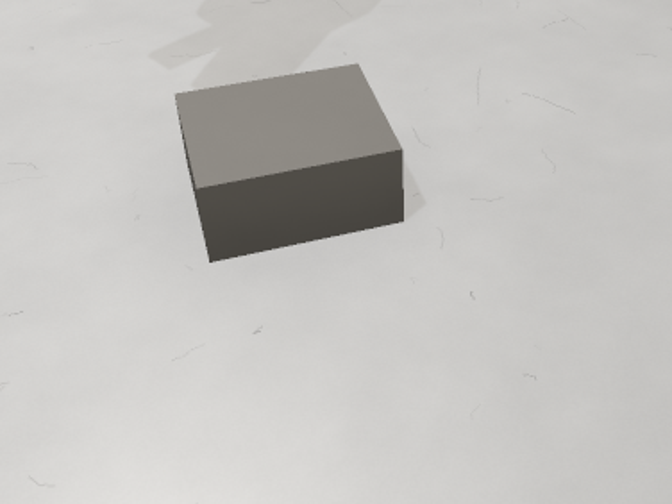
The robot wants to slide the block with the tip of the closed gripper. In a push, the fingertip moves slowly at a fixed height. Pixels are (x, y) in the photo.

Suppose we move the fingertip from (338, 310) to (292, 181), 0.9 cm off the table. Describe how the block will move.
It slides along with almost no turn.
